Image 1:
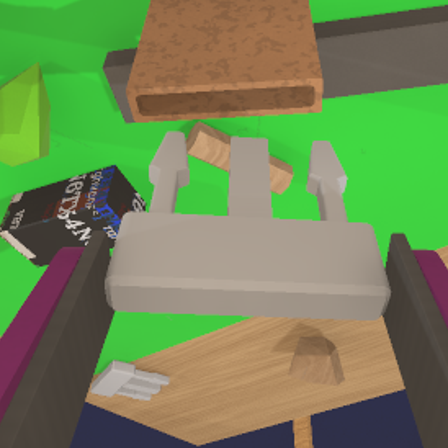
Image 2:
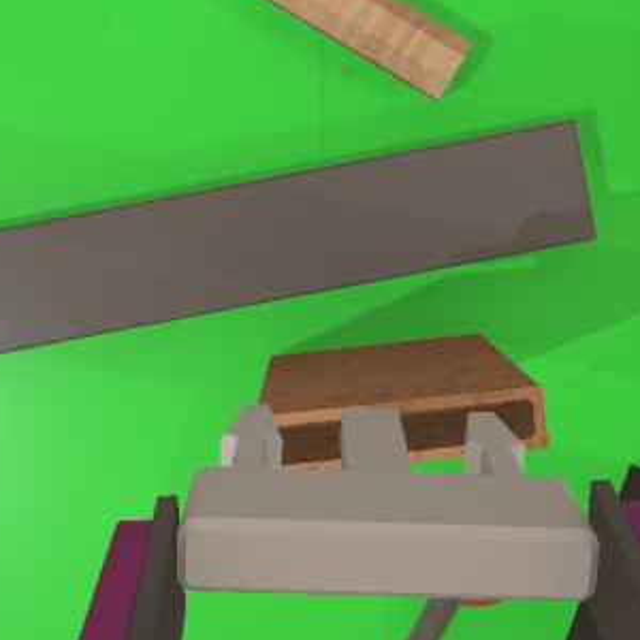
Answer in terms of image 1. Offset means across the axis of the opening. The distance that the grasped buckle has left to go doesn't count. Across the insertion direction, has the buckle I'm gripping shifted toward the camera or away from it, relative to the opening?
It has shifted away from the camera.
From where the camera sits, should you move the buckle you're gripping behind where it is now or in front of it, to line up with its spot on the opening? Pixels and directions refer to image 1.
In front
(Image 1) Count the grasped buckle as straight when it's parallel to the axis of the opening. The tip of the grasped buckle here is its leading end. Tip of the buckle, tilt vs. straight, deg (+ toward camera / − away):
-7°
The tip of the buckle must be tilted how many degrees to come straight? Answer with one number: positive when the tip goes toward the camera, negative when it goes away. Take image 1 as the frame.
+7°
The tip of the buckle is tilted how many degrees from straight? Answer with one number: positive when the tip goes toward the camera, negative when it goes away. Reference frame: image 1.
-7°
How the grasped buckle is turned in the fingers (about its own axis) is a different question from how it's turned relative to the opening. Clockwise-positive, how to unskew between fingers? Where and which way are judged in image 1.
-4°
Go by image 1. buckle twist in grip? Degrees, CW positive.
+4°
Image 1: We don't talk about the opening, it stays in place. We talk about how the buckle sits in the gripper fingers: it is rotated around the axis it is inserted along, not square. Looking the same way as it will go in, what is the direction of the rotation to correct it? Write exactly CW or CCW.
CCW
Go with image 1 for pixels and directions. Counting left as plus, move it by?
5 mm
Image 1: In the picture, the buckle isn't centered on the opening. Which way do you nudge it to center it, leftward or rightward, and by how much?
Leftward, 5 mm
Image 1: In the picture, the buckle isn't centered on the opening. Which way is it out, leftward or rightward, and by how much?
Rightward, 5 mm
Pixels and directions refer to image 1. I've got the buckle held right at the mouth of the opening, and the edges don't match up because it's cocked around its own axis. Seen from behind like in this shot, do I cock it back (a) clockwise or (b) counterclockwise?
b
